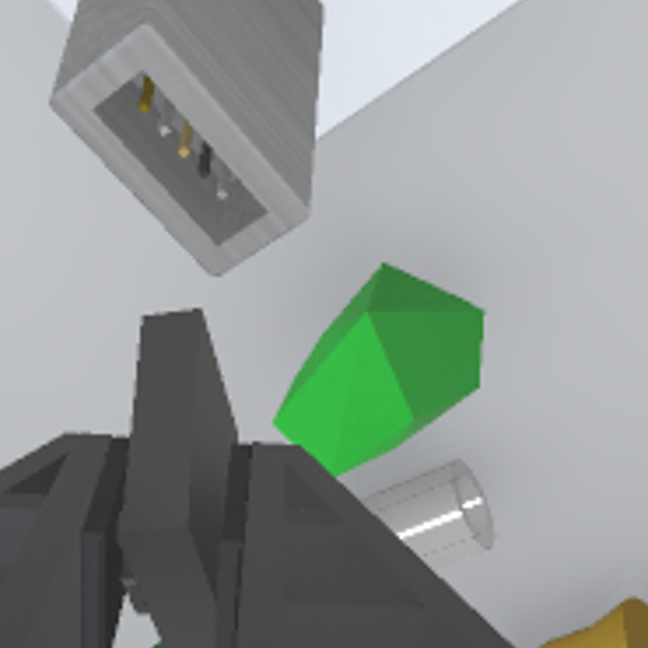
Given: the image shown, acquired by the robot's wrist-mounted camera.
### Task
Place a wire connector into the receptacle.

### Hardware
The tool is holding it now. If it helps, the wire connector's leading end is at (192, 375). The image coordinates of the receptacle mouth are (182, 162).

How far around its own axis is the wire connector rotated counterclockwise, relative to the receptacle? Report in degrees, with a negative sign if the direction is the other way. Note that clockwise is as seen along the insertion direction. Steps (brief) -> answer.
Across its leading end, its midline runs from (164, 379) to (221, 372)
Matched to the receptacle, that would run from (171, 388) to (215, 363)
So it's rolled about 28° clockwise
Final answer: -28

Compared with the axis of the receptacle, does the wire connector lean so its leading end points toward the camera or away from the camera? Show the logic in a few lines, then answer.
If it were straight, the wire connector would be seen about 40° from end-on
It's seen about 46° from end-on
Its back end leans 46 - 40 = 6° away from the camera, so its leading end points toward the camera
Final answer: Toward

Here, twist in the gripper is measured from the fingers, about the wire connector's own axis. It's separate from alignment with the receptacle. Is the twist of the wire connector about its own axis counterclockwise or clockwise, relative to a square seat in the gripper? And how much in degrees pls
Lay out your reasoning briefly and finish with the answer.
Across its leading end, its midline runs from (164, 379) to (221, 372)
Square in the fingers, that would run from (163, 374) to (222, 376)
So it's rolled about 13° counterclockwise
Final answer: Counterclockwise, 13°

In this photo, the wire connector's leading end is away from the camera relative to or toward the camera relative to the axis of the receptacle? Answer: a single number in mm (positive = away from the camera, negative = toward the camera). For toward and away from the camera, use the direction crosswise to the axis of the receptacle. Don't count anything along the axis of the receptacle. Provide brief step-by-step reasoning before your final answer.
Leading end at (192, 375), receptacle at (182, 162)
Gap along the axis ≈ 10.1 mm
Pushed straight in, it lands at (203, 302)
Its miss has a component of 134.4 px away from the camera
Scale that way ≈ 9.91 px/mm
Offset = 134.4 / 9.91 = 13.6 mm
Final answer: 13.6

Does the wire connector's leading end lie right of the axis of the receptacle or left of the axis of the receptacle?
Right

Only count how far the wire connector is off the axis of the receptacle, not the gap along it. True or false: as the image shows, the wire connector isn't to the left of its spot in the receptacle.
True

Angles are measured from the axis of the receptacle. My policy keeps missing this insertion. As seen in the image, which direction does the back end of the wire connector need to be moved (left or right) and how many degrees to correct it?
Left, 3 degrees

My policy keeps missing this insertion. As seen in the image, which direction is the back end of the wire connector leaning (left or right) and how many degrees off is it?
Right, 3 degrees
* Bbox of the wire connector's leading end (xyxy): [142, 305, 239, 439]
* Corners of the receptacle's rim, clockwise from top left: (91, 109), (142, 69), (268, 212), (218, 246)
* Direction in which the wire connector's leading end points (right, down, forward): [0.06, -0.84, 0.54]
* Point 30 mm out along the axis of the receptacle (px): (140, 404)
